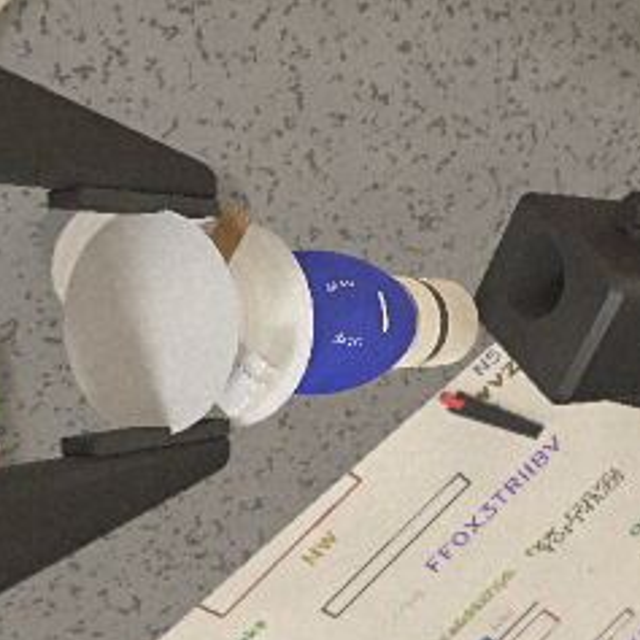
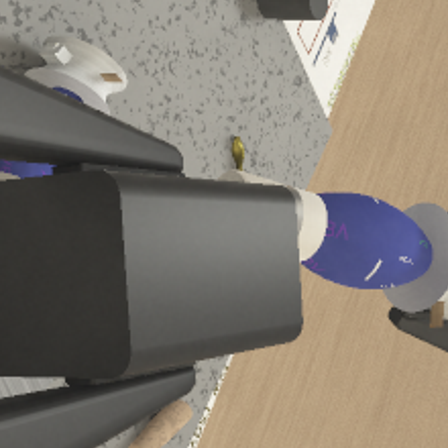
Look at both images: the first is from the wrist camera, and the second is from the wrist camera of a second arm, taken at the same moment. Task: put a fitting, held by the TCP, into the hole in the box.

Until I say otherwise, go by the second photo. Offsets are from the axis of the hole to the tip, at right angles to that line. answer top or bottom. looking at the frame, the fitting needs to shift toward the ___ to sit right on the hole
bottom

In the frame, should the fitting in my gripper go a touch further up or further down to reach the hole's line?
down

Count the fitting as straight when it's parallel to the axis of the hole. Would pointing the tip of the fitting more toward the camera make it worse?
No

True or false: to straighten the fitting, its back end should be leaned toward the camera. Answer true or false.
false

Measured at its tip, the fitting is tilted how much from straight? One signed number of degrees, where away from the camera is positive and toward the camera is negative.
+16.8°

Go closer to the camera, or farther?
Closer.

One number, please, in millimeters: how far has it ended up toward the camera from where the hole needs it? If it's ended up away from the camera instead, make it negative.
-7.0 mm

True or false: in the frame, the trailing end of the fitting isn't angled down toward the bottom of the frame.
False
